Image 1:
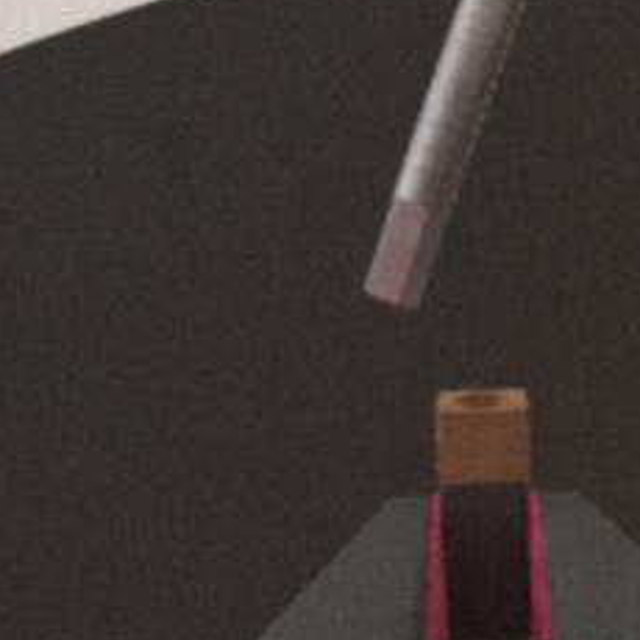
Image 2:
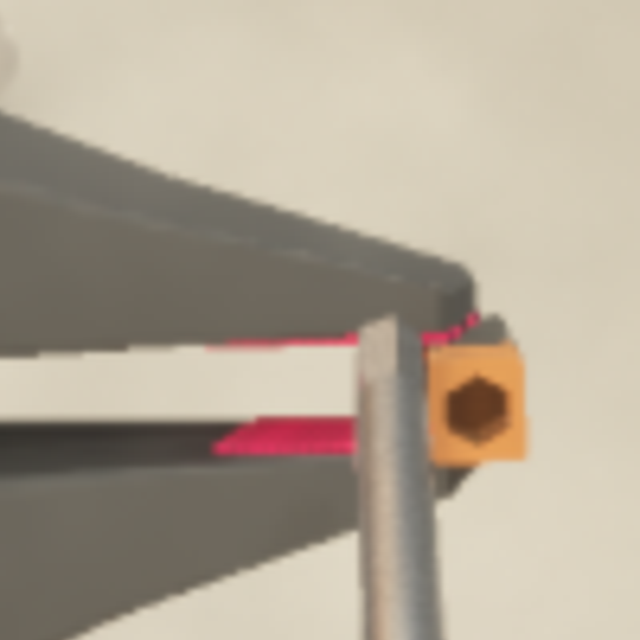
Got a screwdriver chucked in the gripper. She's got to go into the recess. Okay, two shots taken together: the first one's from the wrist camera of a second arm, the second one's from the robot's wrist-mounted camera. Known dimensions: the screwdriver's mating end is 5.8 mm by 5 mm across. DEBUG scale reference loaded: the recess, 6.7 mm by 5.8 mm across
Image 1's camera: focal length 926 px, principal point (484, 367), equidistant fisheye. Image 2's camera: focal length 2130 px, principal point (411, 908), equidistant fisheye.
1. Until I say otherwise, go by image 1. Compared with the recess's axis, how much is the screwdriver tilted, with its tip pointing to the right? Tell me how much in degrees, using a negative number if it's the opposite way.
-21

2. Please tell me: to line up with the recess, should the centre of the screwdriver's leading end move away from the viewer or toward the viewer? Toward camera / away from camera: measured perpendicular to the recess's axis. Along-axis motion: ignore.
Away

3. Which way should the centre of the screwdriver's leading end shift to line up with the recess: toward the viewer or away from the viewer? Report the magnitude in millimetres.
7 mm away
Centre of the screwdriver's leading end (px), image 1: (389, 300)
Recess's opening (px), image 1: (481, 400)
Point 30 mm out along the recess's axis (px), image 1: (471, 121)
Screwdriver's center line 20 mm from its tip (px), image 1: (455, 106)
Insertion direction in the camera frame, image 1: [0.03, 0.98, 0.21]
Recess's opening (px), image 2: (478, 411)
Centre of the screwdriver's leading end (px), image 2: (388, 343)
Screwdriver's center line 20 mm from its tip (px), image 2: (395, 473)
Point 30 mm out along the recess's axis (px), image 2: (498, 483)
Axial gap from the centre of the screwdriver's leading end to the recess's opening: 12 mm
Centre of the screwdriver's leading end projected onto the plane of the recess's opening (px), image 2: (386, 322)
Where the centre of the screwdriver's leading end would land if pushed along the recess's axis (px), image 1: (396, 422)
